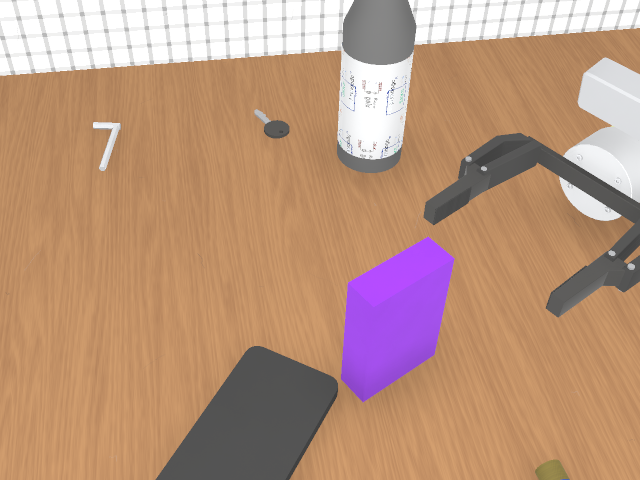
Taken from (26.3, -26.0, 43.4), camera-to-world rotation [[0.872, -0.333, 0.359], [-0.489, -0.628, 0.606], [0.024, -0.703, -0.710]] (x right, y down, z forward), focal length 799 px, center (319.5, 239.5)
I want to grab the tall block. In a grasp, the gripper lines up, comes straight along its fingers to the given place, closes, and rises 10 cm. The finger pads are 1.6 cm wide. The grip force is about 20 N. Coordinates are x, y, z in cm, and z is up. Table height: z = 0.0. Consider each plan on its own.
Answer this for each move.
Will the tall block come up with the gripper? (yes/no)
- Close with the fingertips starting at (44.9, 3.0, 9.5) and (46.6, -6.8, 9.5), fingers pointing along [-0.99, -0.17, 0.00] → yes
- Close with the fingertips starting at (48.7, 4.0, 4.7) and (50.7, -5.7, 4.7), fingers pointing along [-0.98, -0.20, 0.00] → no
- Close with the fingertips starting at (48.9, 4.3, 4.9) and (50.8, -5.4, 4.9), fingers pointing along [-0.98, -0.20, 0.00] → no
